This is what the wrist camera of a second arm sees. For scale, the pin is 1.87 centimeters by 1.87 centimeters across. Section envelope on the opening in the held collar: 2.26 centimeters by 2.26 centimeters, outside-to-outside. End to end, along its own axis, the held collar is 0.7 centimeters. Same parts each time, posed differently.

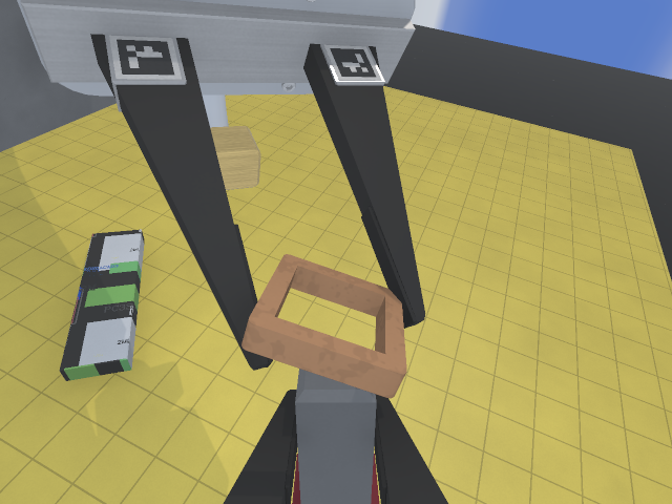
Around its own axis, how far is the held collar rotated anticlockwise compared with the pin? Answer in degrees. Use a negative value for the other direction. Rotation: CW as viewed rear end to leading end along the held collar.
-7
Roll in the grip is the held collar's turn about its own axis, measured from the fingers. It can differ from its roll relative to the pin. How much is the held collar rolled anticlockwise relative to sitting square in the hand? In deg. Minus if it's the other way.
-33
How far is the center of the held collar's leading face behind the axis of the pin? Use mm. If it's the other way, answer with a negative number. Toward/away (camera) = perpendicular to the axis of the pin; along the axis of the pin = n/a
-4.0
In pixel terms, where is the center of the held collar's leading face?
[327, 328]
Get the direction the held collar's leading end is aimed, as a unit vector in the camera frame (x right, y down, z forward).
[-0.31, 0.86, 0.40]

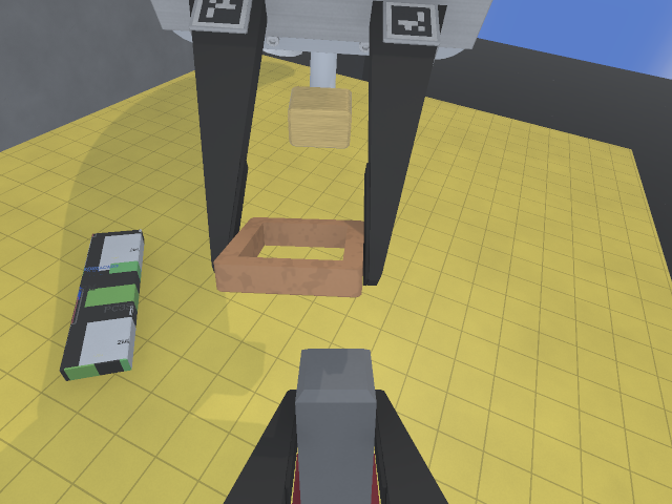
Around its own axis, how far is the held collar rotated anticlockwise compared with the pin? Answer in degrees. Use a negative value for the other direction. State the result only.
-4
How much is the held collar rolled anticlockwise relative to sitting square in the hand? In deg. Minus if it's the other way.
-4
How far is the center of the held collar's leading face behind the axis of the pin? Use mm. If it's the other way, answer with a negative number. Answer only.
9.9
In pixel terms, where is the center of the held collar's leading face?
[299, 264]
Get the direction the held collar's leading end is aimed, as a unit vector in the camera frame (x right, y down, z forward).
[-0.01, 0.92, 0.38]

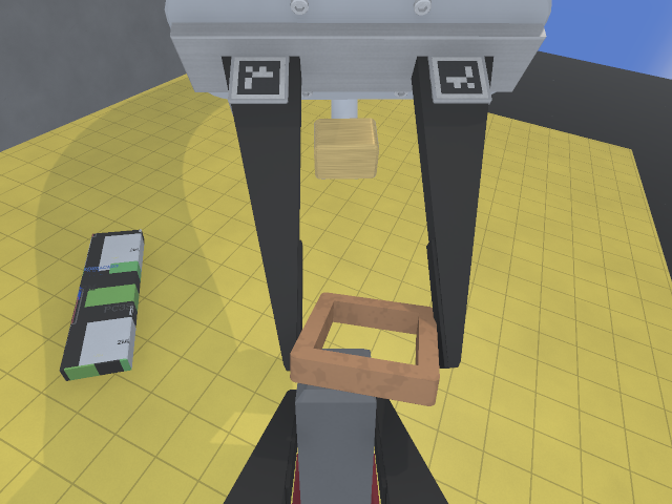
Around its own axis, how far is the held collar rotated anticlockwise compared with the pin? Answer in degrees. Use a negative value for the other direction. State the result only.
-11
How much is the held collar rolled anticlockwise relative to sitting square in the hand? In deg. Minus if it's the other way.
-13
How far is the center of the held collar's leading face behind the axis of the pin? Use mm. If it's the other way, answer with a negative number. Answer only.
0.6
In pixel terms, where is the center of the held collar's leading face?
[368, 352]
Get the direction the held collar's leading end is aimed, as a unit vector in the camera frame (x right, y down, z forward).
[-0.05, 0.93, 0.35]

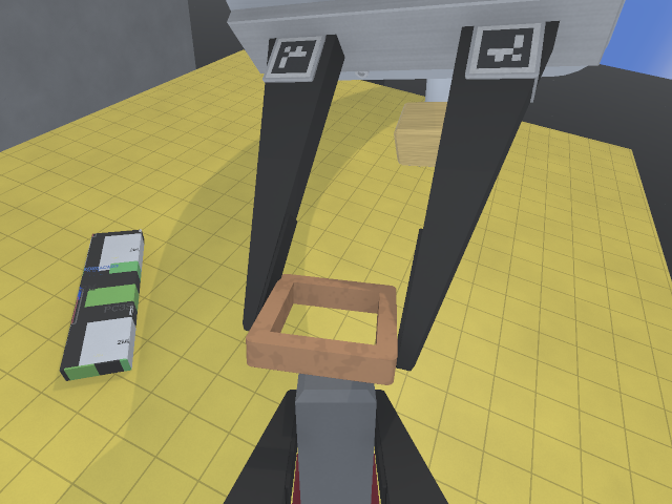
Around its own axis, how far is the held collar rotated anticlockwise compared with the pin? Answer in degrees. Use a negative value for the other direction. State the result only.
-7
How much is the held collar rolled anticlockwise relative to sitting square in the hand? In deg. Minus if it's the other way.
15
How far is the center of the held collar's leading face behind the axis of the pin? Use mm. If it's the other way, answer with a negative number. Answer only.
1.1
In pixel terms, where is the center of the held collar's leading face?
[328, 333]
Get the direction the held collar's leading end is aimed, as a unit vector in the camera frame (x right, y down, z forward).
[-0.06, 0.92, 0.39]

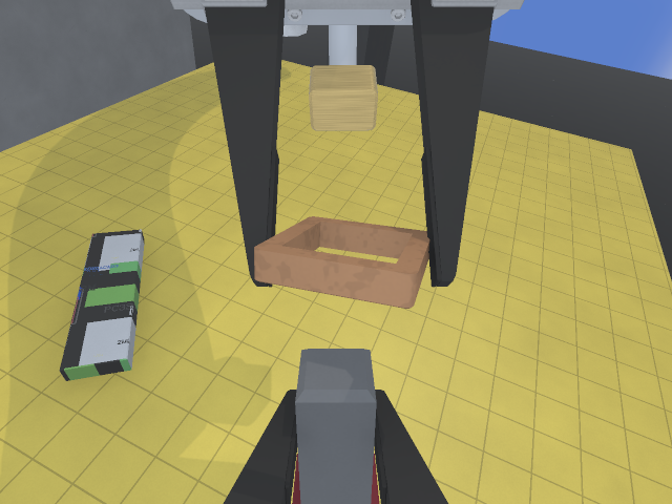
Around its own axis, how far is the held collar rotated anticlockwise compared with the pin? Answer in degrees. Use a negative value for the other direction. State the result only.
-18
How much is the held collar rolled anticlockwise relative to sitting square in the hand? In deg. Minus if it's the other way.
-18
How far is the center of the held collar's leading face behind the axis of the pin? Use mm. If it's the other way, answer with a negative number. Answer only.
-0.6
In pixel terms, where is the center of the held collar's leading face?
[350, 268]
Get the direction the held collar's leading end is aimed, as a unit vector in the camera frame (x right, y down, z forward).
[-0.06, 0.95, 0.30]

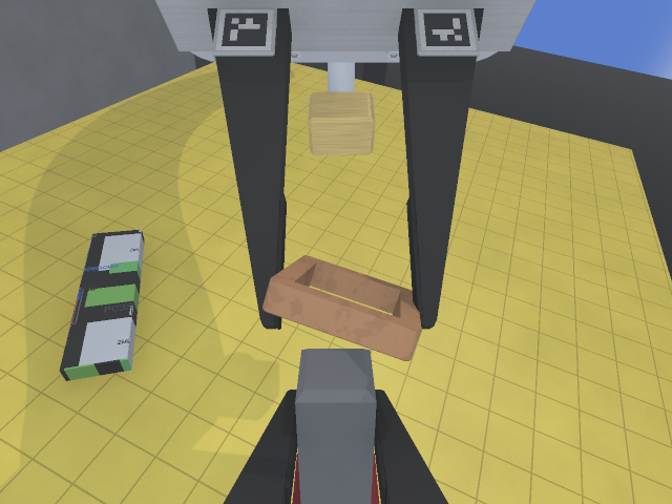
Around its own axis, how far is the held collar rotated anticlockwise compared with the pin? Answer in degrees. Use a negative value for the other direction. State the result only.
-12
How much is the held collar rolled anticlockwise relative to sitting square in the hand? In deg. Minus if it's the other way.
-10
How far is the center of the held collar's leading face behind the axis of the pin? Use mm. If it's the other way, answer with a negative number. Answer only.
0.0
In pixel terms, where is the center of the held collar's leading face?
[344, 312]
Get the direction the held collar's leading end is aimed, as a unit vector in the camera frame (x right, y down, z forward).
[-0.29, 0.94, 0.18]

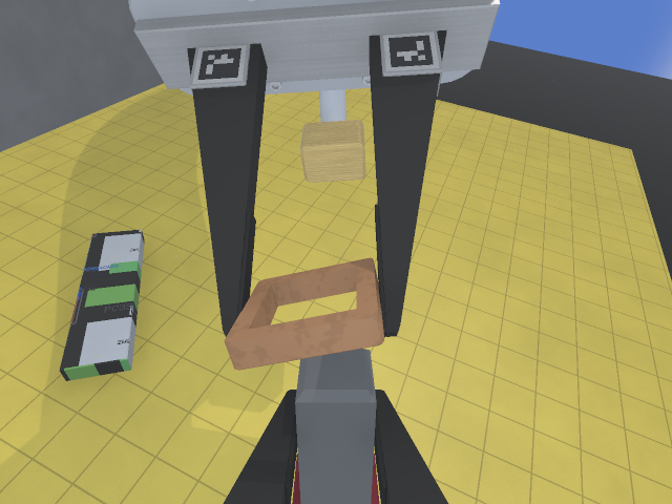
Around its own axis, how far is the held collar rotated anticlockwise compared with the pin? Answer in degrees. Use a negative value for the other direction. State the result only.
-3
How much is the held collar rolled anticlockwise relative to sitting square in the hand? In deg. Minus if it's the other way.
0
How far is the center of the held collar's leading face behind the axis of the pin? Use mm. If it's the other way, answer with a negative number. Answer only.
-0.5
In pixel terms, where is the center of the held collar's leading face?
[315, 319]
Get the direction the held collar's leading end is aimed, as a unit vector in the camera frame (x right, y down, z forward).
[0.23, 0.92, 0.30]
